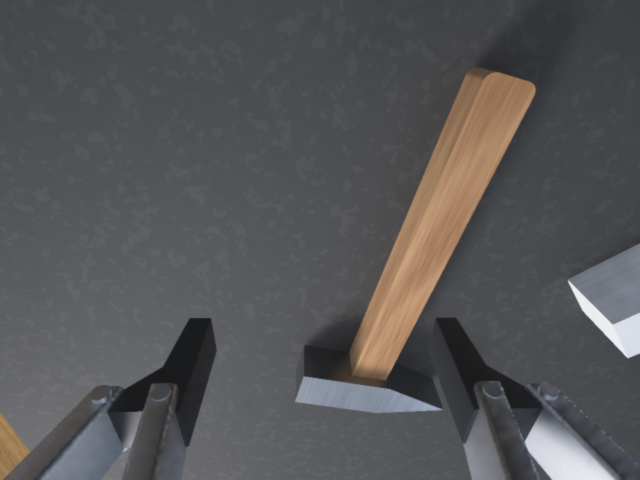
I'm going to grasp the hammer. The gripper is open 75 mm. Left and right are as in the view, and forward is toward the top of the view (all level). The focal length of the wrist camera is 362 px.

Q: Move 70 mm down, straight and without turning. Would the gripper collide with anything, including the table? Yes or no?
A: Yes

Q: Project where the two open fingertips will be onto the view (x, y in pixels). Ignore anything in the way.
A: [245, 233] and [392, 234]

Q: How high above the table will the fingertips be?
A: -3 mm

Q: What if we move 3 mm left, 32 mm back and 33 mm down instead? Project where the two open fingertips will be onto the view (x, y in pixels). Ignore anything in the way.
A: [234, 331] and [394, 331]

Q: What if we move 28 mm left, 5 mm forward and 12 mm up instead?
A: [108, 354] and [354, 353]

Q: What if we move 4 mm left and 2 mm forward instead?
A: [201, 331] and [420, 330]

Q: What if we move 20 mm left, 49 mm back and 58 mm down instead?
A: [214, 322] and [351, 322]
